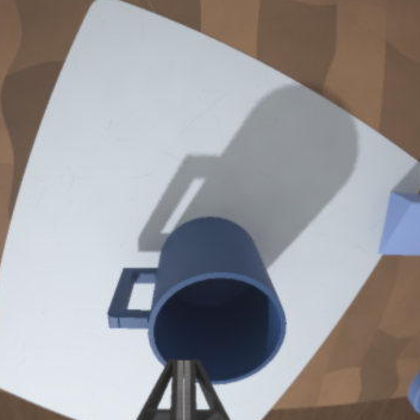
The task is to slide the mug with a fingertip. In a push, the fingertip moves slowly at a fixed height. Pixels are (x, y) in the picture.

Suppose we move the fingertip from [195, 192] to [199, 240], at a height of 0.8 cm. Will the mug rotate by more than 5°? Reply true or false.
false
